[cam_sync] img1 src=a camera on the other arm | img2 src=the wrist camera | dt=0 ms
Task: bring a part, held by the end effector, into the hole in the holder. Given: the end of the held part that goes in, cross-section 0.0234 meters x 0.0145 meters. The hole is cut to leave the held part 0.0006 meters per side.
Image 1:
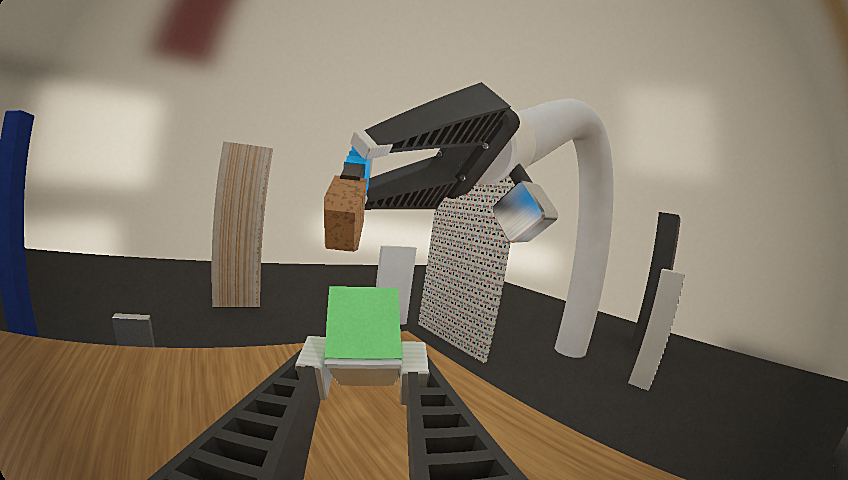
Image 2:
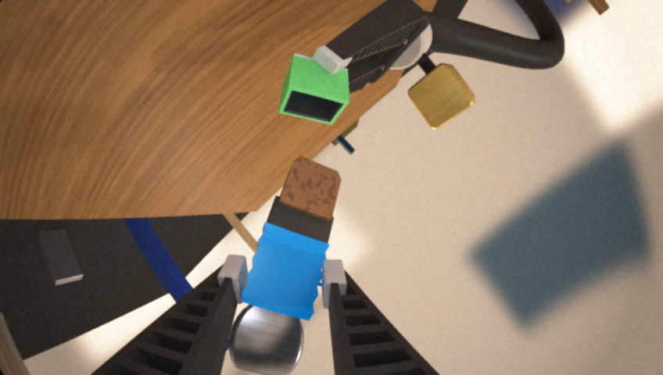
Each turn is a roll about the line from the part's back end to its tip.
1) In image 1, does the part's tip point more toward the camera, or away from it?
toward
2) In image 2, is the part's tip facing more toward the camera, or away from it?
away
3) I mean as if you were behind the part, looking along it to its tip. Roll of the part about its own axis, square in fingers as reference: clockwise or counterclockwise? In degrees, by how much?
clockwise, 16°
